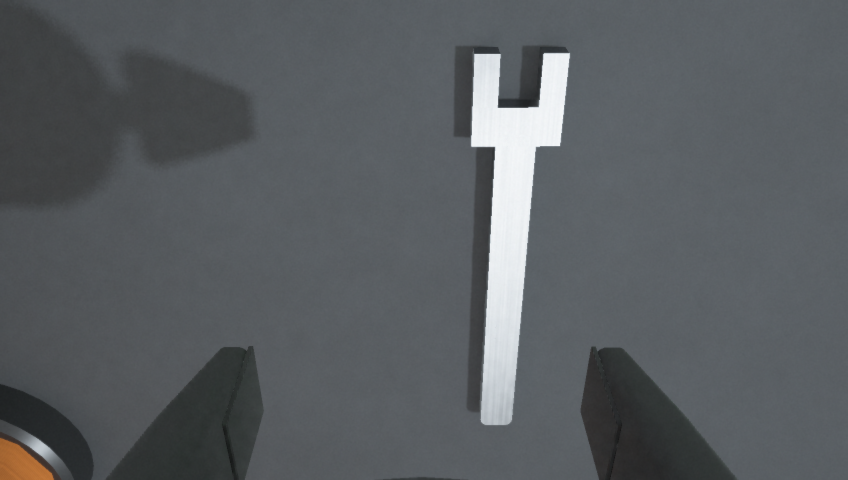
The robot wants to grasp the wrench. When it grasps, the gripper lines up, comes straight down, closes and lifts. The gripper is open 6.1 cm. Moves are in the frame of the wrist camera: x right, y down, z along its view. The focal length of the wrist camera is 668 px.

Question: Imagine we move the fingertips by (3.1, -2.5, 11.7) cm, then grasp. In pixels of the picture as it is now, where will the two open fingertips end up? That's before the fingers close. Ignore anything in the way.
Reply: (424, 243) and (593, 243)

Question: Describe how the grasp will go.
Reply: The fingers miss it, and close on air.

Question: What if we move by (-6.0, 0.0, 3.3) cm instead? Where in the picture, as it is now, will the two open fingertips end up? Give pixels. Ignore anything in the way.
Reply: (39, 349) and (297, 350)

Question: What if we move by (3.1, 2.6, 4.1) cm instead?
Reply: (424, 447) and (670, 447)

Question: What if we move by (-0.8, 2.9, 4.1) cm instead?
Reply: (265, 461) and (511, 461)

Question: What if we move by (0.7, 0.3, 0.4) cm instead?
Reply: (300, 388) and (616, 388)
